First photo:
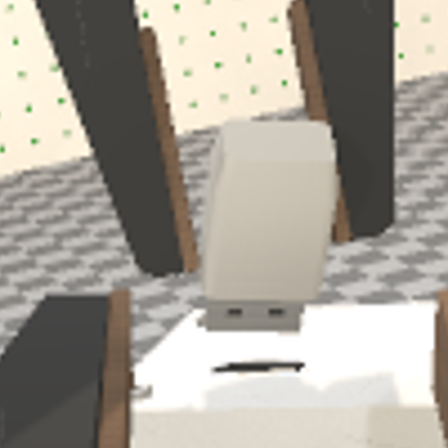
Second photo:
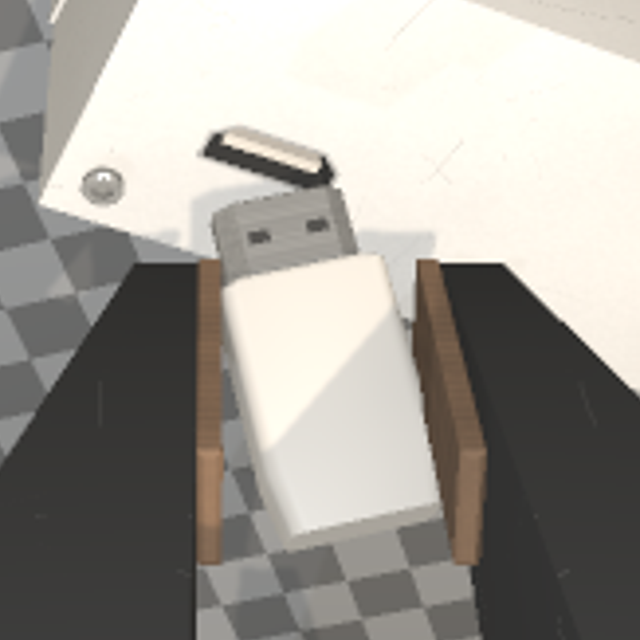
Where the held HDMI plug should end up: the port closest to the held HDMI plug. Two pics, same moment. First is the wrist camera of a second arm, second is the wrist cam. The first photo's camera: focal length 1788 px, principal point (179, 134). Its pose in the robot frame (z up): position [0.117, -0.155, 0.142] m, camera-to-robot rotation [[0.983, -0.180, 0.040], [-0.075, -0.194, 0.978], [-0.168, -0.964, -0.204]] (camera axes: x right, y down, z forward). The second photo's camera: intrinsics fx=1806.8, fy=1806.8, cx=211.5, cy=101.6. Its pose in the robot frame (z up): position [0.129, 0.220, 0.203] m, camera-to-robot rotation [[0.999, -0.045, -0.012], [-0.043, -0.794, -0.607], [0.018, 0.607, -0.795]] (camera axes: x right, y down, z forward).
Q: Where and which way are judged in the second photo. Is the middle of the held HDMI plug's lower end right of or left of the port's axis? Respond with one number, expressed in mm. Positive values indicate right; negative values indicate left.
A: 0.1
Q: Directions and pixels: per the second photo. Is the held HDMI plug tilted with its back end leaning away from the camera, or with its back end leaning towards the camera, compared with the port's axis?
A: Away
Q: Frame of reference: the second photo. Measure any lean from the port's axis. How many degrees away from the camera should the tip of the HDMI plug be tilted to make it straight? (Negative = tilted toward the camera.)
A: 29°
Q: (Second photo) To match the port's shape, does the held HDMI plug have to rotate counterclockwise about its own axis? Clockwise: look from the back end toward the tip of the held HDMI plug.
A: No
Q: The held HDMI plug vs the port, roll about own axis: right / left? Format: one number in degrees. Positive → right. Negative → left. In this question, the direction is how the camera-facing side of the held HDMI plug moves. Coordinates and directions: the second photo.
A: -23
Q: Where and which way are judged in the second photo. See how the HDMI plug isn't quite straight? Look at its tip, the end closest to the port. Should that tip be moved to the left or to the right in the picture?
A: Right
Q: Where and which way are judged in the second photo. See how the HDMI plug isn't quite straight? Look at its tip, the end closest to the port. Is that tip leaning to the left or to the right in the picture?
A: Left
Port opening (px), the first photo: (258, 367)
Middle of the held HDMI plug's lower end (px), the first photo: (251, 322)
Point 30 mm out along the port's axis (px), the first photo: (225, 173)
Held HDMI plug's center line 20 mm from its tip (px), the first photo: (266, 221)
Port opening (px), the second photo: (272, 158)
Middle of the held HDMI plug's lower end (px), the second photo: (276, 201)
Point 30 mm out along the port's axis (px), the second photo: (286, 359)
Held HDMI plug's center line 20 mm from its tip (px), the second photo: (324, 382)
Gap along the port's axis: 7.1 mm
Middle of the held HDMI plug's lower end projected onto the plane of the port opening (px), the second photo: (273, 158)
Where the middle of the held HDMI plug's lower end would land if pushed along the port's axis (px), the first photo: (259, 367)
